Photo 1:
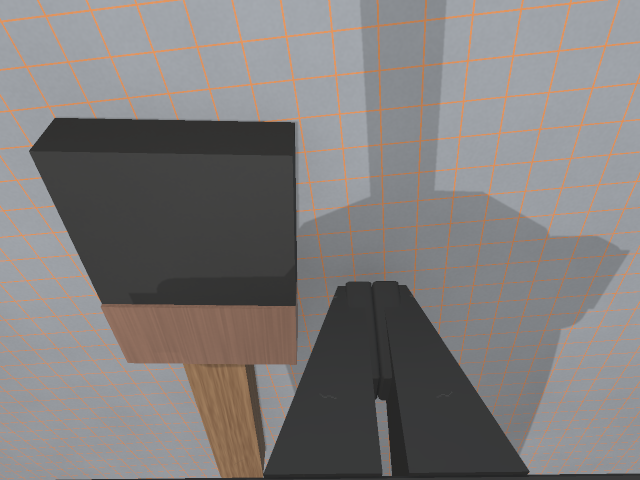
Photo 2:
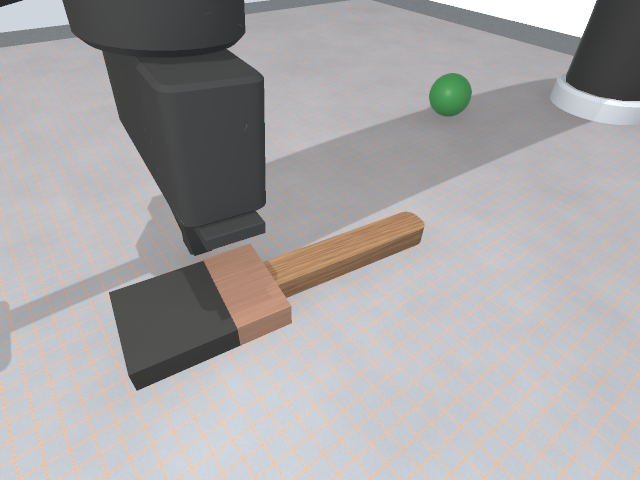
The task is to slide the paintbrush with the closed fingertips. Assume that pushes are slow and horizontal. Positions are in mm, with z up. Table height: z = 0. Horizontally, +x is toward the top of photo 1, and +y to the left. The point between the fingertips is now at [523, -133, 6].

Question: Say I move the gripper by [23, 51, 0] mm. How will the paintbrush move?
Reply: It slides, and turns counterclockwise by about 25° (seen from above).
